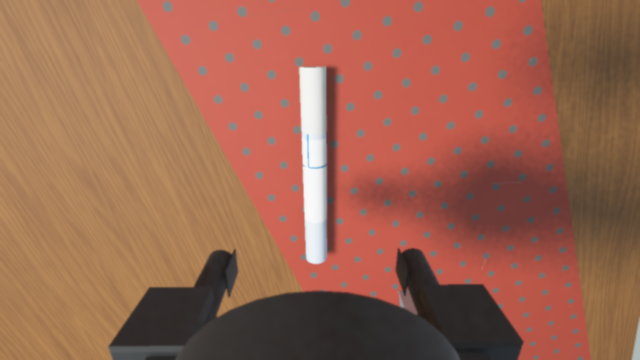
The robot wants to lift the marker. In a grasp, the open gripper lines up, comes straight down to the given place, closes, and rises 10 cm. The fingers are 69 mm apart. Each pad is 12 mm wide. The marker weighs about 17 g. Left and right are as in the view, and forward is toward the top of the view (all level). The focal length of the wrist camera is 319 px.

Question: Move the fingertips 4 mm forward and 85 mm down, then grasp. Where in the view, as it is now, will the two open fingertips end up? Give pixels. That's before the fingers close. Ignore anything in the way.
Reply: (265, 177) and (367, 177)

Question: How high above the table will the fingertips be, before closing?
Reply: 15 mm

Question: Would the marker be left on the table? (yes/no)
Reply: yes

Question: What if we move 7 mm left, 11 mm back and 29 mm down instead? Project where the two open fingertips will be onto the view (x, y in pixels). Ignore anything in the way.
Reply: (238, 244) and (368, 242)

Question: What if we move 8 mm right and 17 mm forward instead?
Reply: (253, 225) and (420, 224)
